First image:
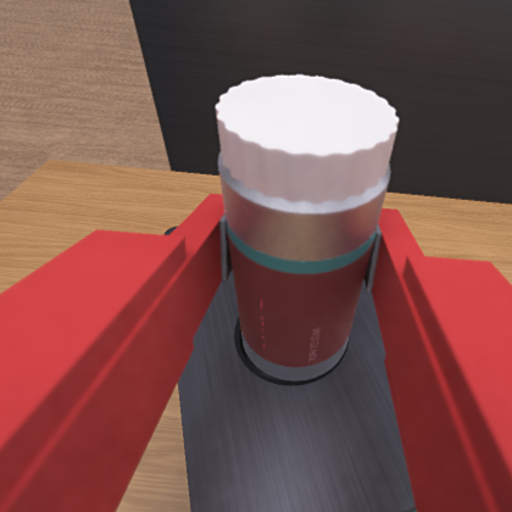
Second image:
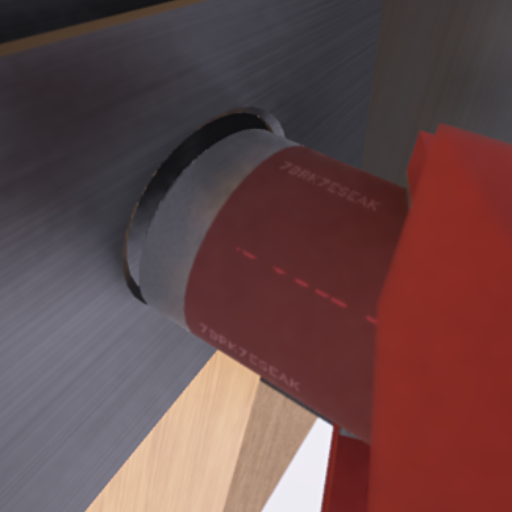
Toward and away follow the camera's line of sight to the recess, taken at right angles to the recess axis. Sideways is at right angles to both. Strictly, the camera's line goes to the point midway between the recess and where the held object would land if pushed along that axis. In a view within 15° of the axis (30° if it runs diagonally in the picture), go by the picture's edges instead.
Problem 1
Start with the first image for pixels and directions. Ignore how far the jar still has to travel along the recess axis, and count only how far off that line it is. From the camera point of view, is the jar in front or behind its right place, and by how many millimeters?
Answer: In front, 2.1 mm
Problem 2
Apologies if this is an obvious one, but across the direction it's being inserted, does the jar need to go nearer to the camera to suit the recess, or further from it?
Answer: further
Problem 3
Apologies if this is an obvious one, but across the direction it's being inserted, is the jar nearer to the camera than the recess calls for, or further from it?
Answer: nearer
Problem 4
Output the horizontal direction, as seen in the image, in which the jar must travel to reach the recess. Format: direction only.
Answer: left
